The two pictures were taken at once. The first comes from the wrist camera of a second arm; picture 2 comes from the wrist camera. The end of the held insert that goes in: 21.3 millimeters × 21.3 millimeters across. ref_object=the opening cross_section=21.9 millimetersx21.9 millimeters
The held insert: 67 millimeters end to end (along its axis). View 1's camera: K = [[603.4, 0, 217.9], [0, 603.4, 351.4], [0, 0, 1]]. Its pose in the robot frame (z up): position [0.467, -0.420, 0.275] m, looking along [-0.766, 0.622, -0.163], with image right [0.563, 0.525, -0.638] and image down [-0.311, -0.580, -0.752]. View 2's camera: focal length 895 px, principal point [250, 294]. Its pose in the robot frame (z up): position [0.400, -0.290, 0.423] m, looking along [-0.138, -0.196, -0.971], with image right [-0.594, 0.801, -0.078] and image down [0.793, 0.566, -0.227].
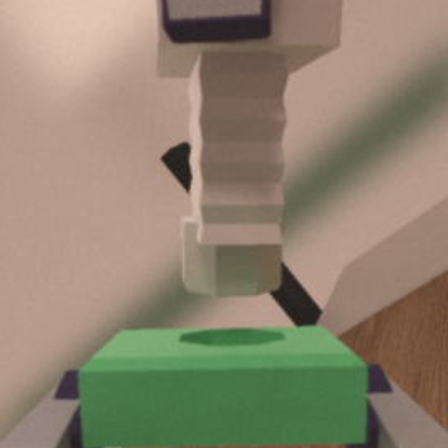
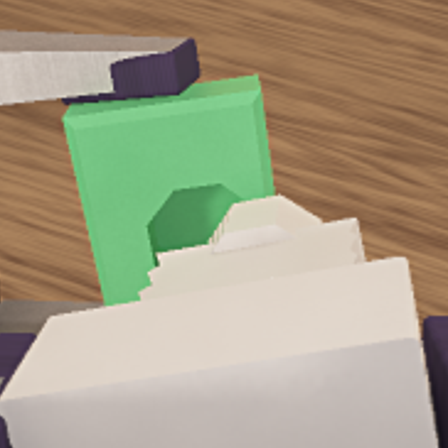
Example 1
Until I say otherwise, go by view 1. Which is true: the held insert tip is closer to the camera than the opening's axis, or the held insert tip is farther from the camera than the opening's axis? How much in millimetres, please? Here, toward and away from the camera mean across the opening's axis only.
farther, 12 mm

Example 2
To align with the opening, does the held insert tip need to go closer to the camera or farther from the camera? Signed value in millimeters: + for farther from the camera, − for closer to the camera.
-12

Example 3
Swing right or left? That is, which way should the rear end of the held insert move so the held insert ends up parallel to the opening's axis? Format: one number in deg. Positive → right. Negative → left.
-1

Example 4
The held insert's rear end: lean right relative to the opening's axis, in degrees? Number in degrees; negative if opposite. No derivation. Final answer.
+1

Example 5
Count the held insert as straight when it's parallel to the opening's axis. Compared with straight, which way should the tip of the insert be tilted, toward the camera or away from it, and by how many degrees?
Toward the camera, 8°
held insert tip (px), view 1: [230, 286]
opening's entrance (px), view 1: [232, 336]
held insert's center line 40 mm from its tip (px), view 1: [232, 95]
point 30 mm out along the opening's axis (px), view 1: [229, 189]
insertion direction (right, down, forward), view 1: [0.02, 0.98, 0.18]
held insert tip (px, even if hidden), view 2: [270, 249]
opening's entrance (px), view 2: [206, 239]
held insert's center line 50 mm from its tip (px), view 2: [242, 398]
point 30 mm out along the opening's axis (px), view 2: [204, 304]
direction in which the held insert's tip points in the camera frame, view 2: [0.10, -0.45, 0.89]
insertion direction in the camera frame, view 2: [-0.04, -0.42, 0.91]
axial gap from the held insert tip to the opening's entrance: 10 mm
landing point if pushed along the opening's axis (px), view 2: [267, 231]
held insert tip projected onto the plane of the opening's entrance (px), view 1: [231, 328]

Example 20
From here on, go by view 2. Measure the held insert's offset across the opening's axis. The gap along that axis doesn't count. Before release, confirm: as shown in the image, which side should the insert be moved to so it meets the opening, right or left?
Left
